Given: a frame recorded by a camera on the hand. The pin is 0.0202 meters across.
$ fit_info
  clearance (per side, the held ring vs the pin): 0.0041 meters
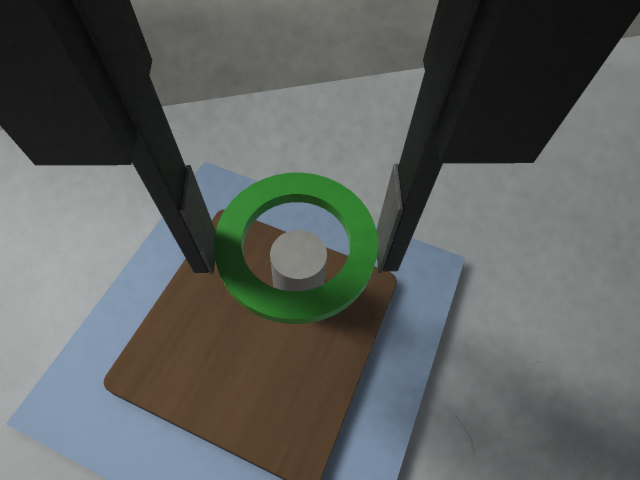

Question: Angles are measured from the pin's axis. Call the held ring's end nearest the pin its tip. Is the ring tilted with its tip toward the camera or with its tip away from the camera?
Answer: It's tilted 5° with its tip away from the camera.

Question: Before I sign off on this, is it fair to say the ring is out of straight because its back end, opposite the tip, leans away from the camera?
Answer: No

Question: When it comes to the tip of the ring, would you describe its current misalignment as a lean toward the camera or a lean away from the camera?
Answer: Away

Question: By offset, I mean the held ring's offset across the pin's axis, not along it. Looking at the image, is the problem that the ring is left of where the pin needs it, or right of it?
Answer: It's left of it.

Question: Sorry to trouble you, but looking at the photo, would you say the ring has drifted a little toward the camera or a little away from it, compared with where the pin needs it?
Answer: toward
